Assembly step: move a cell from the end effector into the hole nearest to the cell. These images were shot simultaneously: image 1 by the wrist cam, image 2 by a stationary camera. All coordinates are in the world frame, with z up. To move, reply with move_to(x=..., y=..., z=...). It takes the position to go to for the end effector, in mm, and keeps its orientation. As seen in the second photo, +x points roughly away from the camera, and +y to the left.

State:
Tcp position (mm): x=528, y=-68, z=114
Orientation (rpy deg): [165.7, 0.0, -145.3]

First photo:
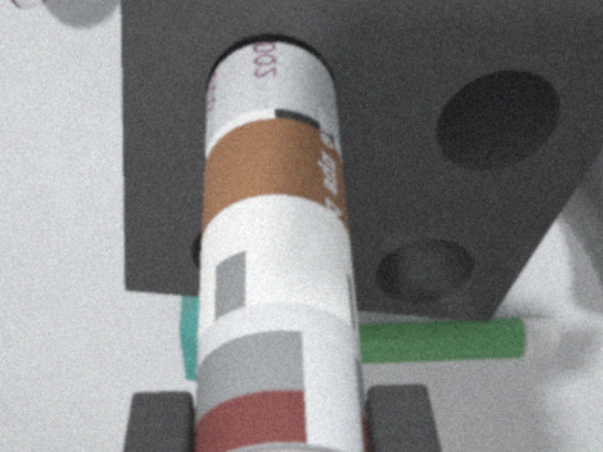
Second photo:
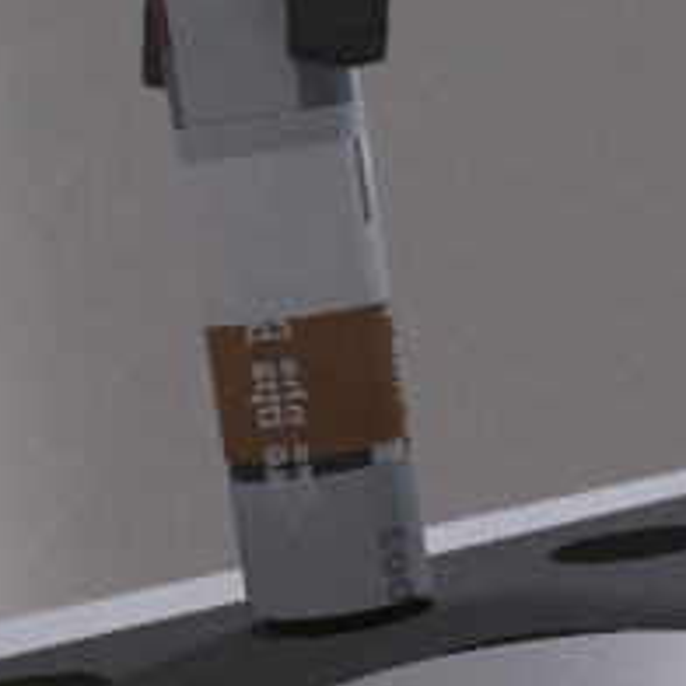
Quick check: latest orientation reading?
[165.7, 0.0, -145.3]
